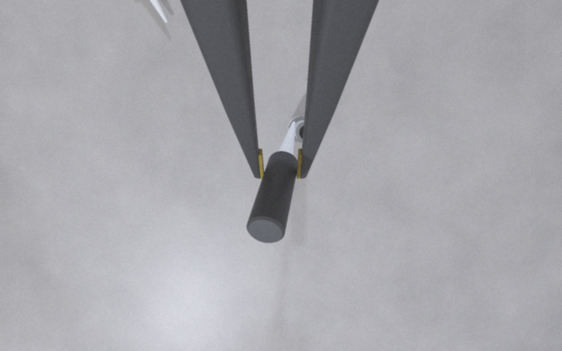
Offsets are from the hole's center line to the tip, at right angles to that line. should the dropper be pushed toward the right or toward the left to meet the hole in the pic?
toward the right
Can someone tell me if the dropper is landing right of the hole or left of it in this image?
It's landing left of it.
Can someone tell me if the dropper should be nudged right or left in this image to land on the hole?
It should be nudged right.
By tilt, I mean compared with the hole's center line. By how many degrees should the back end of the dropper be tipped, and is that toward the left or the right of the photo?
9°, toward the right.
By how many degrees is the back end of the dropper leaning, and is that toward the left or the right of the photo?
9°, toward the left.
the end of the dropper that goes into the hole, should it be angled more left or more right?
left
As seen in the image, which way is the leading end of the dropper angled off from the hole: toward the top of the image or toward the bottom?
top
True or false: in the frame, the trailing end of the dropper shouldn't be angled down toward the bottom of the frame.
True
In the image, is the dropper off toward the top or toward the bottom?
Top
